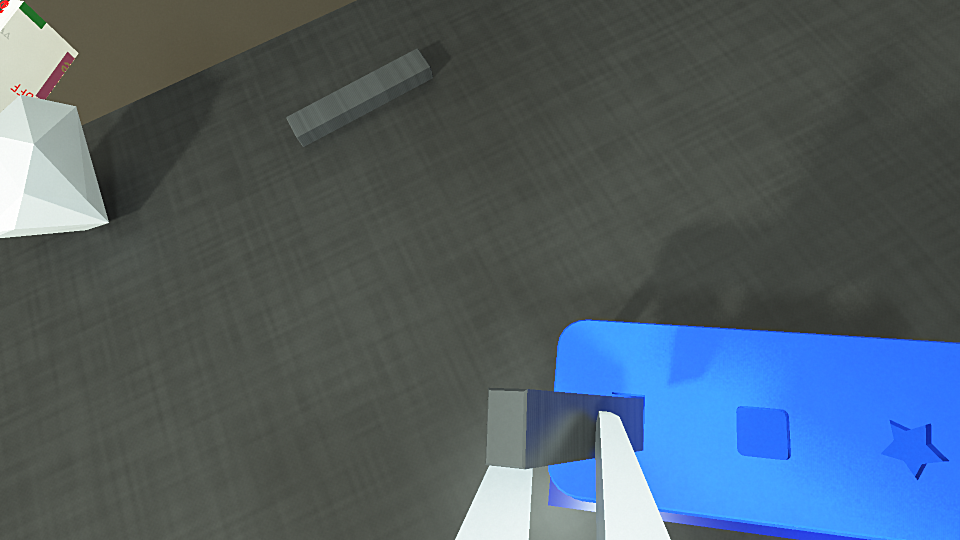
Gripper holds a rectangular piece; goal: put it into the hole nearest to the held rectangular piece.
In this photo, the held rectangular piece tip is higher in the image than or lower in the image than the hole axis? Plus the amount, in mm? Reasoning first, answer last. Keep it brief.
Tip at [629, 423], hole at [627, 418]
Gap along the axis ≈ 13.6 mm
Pushed straight in, it lands at [627, 432]
Its miss has a component of 13.4 px toward the bottom of the picture
Scale that way ≈ 4.61 px/mm
Offset = 13.4 / 4.61 = 2.9 mm
Final answer: 2.9 mm lower
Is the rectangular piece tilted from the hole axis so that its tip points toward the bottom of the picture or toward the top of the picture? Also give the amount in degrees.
7° up
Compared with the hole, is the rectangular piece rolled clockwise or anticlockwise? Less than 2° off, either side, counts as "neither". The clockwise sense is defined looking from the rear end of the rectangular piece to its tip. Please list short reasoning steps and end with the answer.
Across its tip, its midline runs from [628, 398] to [629, 449]
Matched to the hole, that would run from [629, 398] to [628, 449]
So it's rolled about 1° anticlockwise
Final answer: neither
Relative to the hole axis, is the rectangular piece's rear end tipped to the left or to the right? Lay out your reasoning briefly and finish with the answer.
Tip at [629, 423]
50 mm back along its center line: [513, 427]
If it were straight, that would be at [636, 367]
The difference has a component of 127.9 px to the left
At about 7.7 px/mm, that's 127.9 / 7.7 = 16.6 mm
Its rear end leans asin(16.6 / 50) = 19° that way, so its tip points to the right
Final answer: left
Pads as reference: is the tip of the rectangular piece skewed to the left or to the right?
right
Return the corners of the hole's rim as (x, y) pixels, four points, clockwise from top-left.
[612, 392], [645, 395], [643, 446], [609, 443]
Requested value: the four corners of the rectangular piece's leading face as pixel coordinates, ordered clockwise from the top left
[614, 397], [643, 398], [644, 450], [615, 448]
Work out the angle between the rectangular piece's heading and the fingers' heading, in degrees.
56
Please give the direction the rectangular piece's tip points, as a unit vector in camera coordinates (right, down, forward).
[0.52, 0.21, 0.83]
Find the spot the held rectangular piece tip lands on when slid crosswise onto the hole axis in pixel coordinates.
[628, 408]
